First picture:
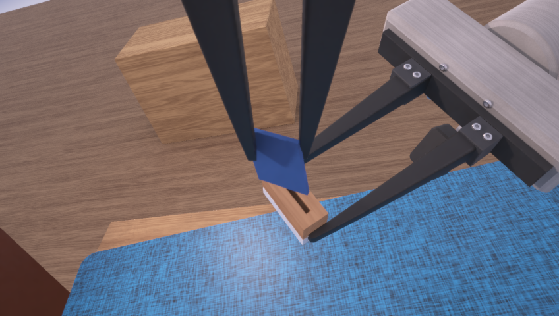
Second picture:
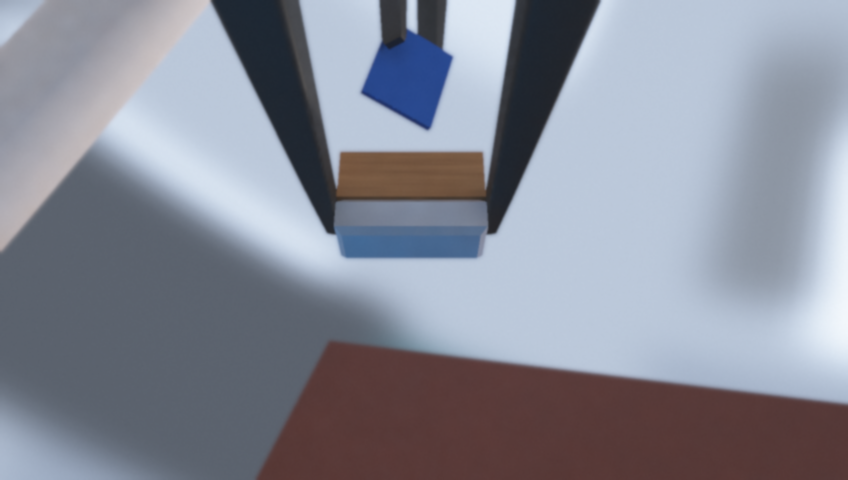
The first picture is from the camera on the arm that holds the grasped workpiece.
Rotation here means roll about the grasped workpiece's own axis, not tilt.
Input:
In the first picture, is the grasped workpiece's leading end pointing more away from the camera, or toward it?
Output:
Away
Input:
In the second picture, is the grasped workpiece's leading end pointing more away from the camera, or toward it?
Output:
Toward
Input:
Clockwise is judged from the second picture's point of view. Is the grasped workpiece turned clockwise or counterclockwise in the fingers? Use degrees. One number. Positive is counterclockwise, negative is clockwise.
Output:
+29
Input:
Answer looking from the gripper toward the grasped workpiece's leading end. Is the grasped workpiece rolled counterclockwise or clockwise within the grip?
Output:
Clockwise
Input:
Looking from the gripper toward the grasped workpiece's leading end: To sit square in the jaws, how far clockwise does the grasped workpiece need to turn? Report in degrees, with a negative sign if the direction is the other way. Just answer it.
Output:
-29
